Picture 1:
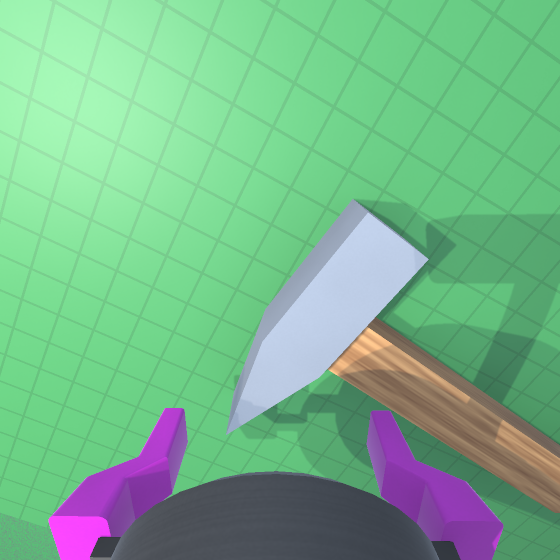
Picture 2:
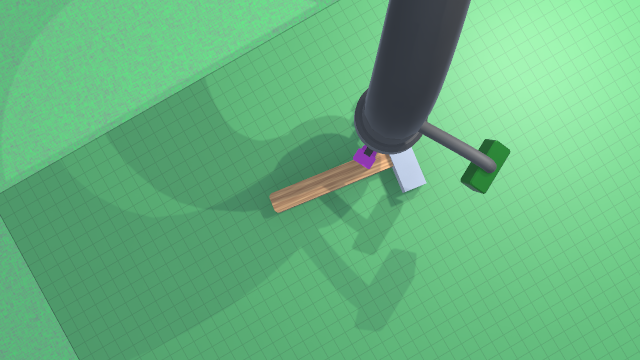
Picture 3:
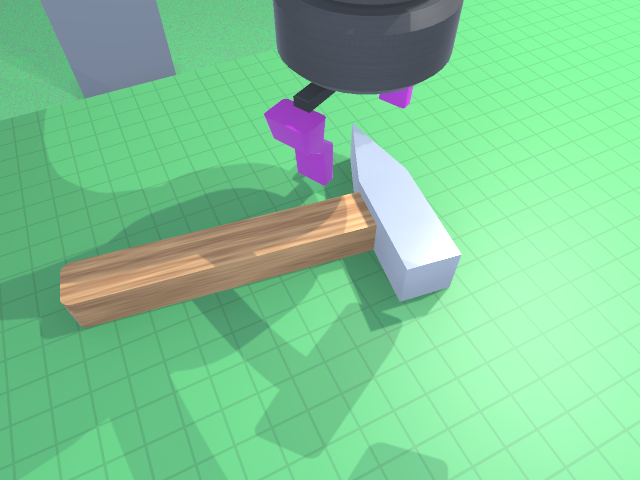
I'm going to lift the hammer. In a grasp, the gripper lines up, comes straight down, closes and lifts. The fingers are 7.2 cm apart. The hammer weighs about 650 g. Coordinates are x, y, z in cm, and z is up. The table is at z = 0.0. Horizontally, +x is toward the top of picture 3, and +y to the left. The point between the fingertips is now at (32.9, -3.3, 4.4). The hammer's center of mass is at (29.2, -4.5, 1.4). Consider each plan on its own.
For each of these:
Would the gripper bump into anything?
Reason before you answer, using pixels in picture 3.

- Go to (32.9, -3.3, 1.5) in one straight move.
Path of the gripper's tip: (357, 134) to (355, 172)
Height above the table: 4.4 cm to 1.5 cm
After 2.3 cm, a finger hits the hammer at (322, 214).
Answer: Yes.

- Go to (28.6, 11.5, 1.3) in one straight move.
Path of the gripper's tip: (357, 134) to (95, 230)
Height above the table: 4.4 cm to 1.3 cm
After 11.0 cm, a finger hits the hammer at (119, 259).
Answer: Yes.

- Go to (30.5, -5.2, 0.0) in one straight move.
Path of the gripper's tip: (357, 134) to (388, 217)
Height above the table: 4.4 cm to 0.0 cm
After 2.8 cm, a finger hits the hammer at (325, 209).
Answer: Yes.
